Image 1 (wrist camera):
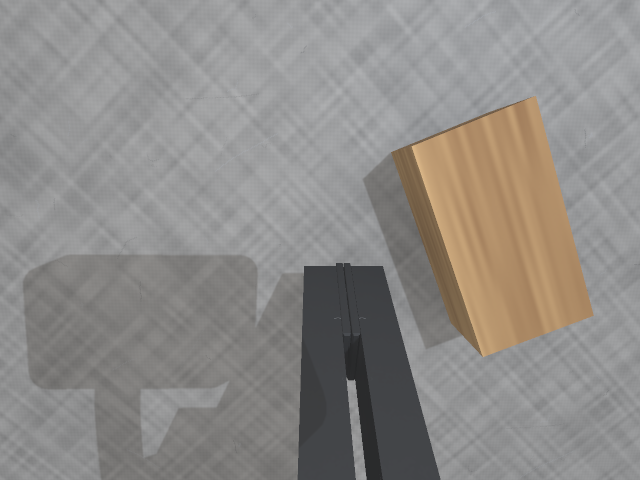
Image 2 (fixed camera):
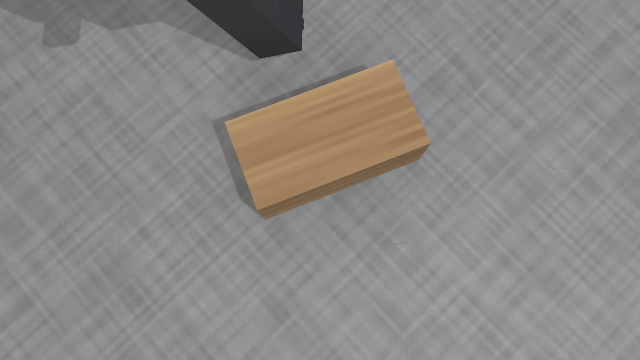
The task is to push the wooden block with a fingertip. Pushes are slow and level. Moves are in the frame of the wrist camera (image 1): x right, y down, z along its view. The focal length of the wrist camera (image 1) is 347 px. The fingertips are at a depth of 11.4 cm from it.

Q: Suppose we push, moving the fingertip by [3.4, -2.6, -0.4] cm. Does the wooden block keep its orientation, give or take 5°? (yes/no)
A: no

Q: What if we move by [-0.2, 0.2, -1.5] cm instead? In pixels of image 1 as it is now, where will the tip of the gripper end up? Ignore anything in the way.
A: [339, 299]

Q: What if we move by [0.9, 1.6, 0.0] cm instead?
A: [368, 334]

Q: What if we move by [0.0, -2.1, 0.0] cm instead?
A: [341, 221]
